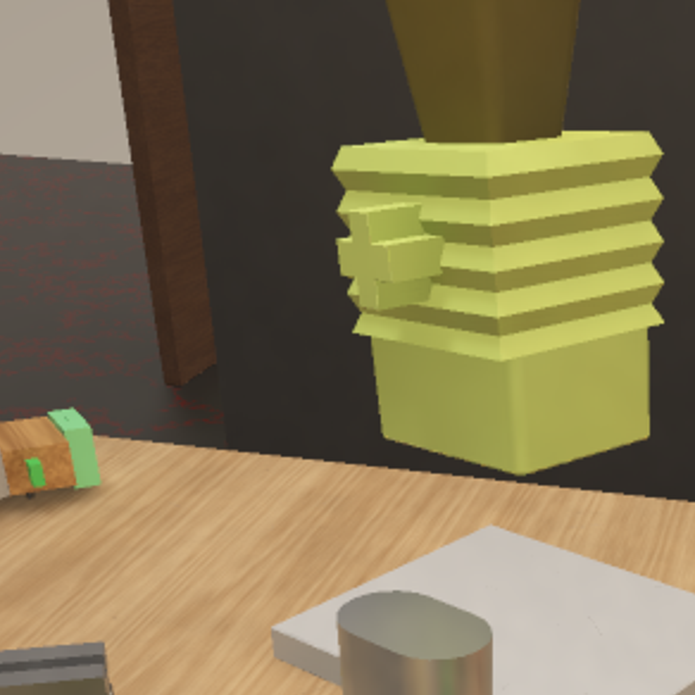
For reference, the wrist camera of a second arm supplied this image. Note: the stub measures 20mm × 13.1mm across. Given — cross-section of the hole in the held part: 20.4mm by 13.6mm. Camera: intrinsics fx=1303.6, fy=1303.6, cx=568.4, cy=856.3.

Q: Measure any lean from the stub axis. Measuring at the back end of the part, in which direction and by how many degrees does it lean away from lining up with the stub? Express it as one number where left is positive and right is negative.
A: +5°
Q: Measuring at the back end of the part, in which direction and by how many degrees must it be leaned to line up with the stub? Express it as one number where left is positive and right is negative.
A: -5°
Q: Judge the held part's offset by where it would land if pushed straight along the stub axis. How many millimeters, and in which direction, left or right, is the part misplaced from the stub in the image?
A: 12.4 mm, right
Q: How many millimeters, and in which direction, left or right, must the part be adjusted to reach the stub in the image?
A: 12.4 mm, left
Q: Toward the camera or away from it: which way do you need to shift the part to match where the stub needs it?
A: Toward
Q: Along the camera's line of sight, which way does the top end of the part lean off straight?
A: Away from the camera
